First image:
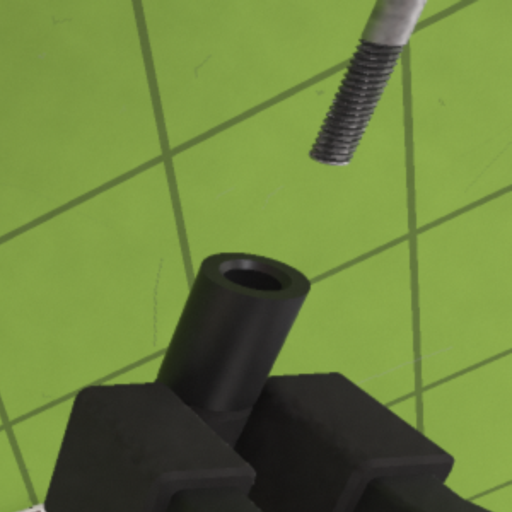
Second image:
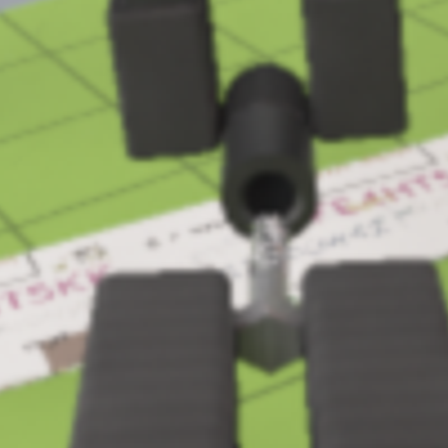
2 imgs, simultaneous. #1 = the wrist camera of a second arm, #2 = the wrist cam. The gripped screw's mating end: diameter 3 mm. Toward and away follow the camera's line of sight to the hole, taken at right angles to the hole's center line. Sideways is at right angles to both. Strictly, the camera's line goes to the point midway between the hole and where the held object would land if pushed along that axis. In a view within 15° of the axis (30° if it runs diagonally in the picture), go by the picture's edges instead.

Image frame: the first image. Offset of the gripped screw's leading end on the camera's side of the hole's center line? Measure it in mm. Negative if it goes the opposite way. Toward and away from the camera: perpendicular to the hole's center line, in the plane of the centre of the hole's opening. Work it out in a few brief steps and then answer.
The first image: tip at (328, 159), hole at (255, 275)
The second image: tip at (269, 232), hole at (269, 200)
Let g be the gap along the axis, d the offset away from the first image's camera, and s the offset to the right in the first image
s ≈ 1.5 mm
In the first image it looks 9.5 mm out along the axis: 0.92 g + 0.4 d = 9.5
In the second image it looks -0.1 mm across the axis (right is positive): -0.6 d - 0.8 s = -0.1
Solving: g = 11.1 mm, d = -1.8 mm
Final answer: 1.8
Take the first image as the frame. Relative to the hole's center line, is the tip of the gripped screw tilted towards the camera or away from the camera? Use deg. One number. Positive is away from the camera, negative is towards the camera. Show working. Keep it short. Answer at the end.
If it were straight, the gripped screw would be seen about 72° from end-on
It's seen about 73° from end-on
Its back end leans 73 - 72 = 1° away from the camera, so its tip points towards the camera
Final answer: -1
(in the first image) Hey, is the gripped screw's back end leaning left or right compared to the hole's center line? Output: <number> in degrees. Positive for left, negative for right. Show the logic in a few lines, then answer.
Tip at (328, 159)
10 mm back along its center line: (392, 20)
If it were straight, that would be at (391, 20)
The difference has a component of 0.7 px right
At about 16.36 px/mm, that's 0.7 / 16.36 = 0.0 mm
Its back end leans asin(0.0 / 10) = 0° that way
Final answer: 0
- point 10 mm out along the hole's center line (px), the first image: (304, 161)
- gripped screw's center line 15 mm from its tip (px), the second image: (269, 327)
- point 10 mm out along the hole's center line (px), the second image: (271, 252)
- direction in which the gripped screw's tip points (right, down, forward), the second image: [0.03, -0.36, 0.93]
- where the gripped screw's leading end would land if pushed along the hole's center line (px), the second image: (267, 175)
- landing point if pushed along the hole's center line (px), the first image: (270, 287)
